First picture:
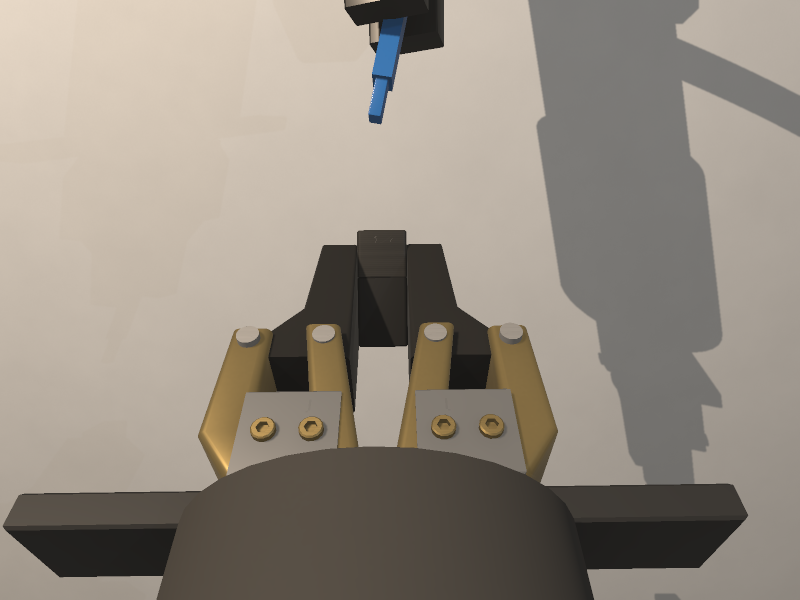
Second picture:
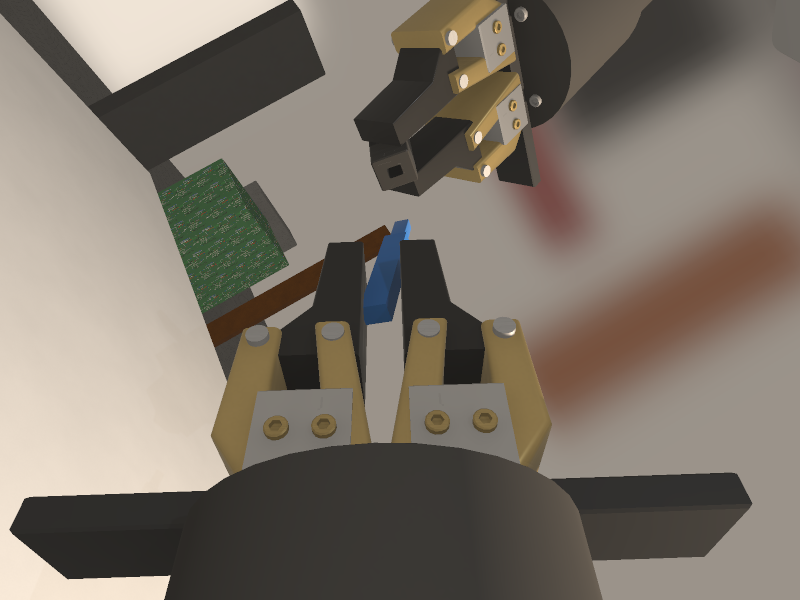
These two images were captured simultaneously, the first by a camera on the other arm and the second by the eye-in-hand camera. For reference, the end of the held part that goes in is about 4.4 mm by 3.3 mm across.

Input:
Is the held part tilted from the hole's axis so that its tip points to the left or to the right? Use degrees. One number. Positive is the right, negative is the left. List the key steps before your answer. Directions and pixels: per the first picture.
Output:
Tip at (374, 119)
20 mm back along its center line: (389, 49)
If it were straight, that would be at (373, 40)
The difference has a component of 15.3 px to the right
At about 3.88 px/mm, that's 15.3 / 3.88 = 3.9 mm
Its tail end leans asin(3.9 / 20) = 11° that way, so its tip points to the left
So: -11
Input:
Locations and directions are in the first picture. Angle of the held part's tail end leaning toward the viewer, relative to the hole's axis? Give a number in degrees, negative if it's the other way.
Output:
-10
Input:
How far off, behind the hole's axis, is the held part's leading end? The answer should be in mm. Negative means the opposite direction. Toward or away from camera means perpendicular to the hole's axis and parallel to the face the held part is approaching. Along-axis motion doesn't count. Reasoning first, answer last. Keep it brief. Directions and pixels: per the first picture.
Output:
The first picture: tip at (374, 119), hole at (382, 232)
The second picture: tip at (403, 224), hole at (395, 171)
Let g be the gap along the axis, d the offset away from the first picture's camera, and s the offset to the right in the first picture
s ≈ -1.6 mm
In the first picture it looks 28.7 mm out along the axis: 0.99 g - 0.11 d = 28.7
In the second picture it looks -0.2 mm across the axis (right is positive): -0.98 d - 0.22 s = -0.2
Solving: g = 29.1 mm, d = 0.6 mm
So: 0.6
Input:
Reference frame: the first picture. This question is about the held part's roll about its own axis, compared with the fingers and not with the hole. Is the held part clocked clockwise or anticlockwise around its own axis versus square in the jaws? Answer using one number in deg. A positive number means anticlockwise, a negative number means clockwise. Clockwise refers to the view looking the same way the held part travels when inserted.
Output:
15
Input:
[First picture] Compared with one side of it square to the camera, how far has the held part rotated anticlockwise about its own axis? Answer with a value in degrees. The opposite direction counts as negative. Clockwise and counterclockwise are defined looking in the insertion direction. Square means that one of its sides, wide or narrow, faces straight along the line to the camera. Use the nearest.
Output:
-9
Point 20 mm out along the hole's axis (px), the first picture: (381, 154)
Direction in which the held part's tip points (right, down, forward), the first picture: [-0.18, 0.97, -0.17]
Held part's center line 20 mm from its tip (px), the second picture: (392, 259)
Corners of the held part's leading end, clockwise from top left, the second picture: (394, 221), (408, 218), (411, 228), (397, 231)
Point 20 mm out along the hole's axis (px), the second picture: (400, 203)
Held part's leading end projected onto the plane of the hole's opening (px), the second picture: (395, 175)
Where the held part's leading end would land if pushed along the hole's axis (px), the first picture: (376, 233)
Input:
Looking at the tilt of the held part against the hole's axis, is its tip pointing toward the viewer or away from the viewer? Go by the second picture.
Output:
Away
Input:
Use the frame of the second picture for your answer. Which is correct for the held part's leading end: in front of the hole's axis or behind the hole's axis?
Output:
Behind
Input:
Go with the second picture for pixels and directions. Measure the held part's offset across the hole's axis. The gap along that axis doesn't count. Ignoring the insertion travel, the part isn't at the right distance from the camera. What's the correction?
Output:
Bring it closer to the camera.
